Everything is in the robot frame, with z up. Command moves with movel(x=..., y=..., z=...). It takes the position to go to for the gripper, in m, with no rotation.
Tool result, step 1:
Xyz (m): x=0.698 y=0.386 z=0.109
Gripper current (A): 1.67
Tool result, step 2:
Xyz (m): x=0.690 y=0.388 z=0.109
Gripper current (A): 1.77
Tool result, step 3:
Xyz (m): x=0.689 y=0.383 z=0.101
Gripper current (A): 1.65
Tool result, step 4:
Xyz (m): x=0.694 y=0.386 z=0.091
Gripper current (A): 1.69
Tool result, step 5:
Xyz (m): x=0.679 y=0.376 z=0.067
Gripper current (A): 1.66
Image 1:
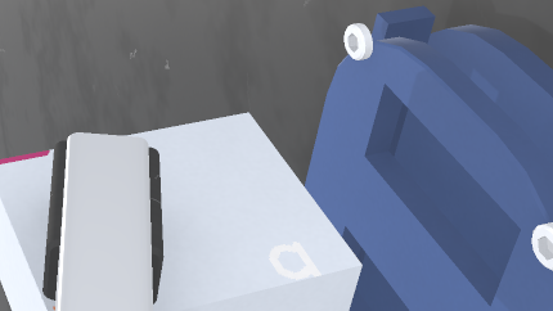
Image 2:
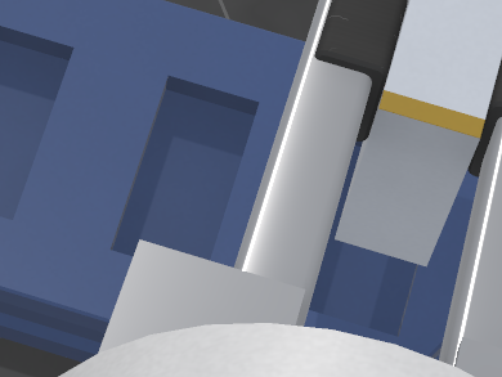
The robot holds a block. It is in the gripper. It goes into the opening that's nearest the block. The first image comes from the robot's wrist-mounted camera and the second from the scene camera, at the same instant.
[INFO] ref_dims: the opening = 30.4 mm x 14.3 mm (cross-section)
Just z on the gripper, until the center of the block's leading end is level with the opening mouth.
movel(x=0.679, y=0.376, z=0.044)
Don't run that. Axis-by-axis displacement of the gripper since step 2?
x=-0.011 y=-0.012 z=-0.042
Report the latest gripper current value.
1.66 A
